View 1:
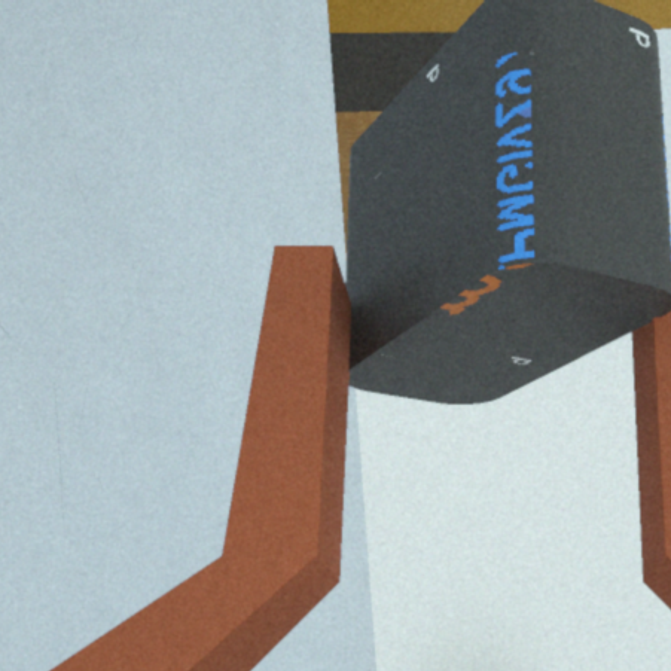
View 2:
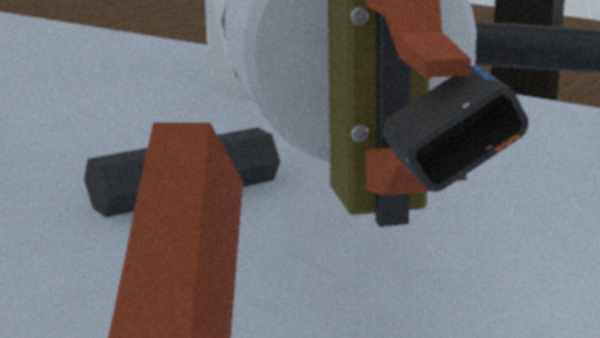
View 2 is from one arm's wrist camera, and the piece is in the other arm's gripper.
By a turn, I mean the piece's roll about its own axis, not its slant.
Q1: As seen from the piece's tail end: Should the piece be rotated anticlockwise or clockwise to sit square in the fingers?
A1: anticlockwise
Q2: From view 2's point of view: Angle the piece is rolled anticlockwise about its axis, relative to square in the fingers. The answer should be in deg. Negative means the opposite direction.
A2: 31
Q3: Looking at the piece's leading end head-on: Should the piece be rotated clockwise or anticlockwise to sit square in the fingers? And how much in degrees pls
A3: clockwise, 31°
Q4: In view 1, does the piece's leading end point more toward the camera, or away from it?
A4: away
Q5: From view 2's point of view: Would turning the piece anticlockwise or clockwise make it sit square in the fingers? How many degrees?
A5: clockwise, 31°
